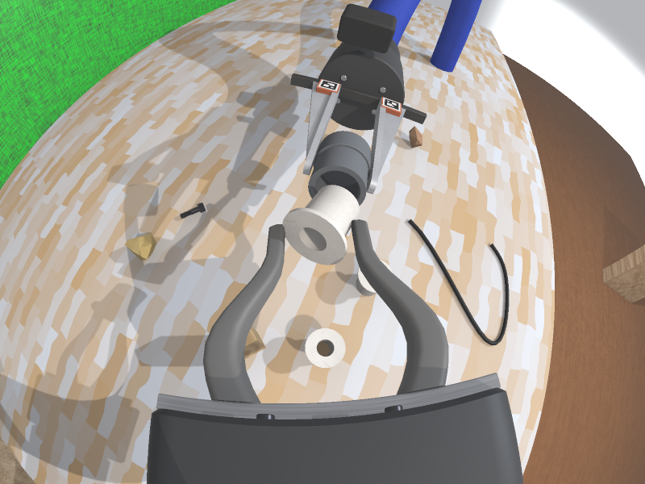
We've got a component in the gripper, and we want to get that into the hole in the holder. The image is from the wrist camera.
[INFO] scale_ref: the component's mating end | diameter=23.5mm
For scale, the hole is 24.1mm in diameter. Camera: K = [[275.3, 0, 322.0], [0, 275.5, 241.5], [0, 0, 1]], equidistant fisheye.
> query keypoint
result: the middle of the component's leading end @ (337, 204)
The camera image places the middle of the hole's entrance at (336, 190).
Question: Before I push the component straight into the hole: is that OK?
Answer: No. Swing the component's back end 17° right, pivoting on its leading end. Shift the component 2.1 mm left. Then push it straight in.
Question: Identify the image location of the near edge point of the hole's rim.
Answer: (340, 172)
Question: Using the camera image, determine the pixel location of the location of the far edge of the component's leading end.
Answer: (334, 220)
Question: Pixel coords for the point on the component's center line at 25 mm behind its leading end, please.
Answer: (314, 236)
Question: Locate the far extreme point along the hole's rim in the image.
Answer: (333, 206)
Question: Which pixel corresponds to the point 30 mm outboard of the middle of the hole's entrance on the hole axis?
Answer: (328, 229)
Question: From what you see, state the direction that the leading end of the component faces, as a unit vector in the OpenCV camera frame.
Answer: [0.45, -0.66, 0.60]
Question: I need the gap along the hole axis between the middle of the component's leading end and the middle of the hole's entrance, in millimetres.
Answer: 11.8 mm
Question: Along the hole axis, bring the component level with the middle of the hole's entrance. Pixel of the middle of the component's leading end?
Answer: (340, 190)
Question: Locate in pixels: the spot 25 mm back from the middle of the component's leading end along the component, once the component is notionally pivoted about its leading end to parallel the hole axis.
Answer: (330, 241)
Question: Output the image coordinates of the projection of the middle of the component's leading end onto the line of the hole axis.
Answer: (333, 204)
